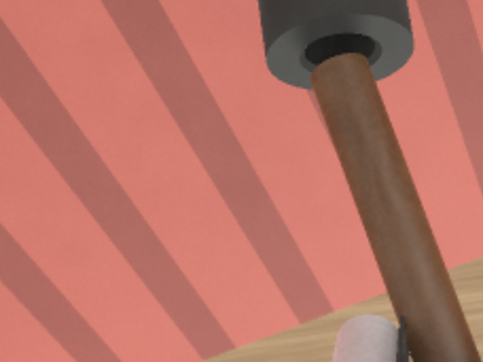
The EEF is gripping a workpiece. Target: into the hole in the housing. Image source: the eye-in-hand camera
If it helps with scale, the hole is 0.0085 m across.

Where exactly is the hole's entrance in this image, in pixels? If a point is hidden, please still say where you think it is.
[340, 55]
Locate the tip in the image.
[338, 71]
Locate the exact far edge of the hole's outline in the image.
[343, 72]
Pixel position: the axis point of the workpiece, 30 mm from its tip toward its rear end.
[425, 303]
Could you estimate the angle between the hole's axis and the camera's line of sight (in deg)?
62°
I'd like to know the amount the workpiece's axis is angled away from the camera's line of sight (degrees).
63°
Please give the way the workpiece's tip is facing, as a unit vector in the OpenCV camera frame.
[-0.34, -0.92, 0.18]
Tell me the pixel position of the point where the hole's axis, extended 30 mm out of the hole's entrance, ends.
[377, 298]
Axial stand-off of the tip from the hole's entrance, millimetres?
2 mm
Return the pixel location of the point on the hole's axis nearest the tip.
[343, 71]
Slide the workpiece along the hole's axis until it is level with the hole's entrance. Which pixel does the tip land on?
[336, 55]
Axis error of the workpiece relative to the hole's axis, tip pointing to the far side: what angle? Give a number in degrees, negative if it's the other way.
0
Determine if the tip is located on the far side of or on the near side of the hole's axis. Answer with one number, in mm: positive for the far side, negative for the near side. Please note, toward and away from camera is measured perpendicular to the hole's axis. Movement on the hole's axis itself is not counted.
0
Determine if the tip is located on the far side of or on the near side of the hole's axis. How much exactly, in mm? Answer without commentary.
0 mm
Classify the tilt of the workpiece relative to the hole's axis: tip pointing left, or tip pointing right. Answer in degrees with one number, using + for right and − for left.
-11
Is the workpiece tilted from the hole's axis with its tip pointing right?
no
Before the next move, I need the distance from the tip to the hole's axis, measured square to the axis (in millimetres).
1 mm
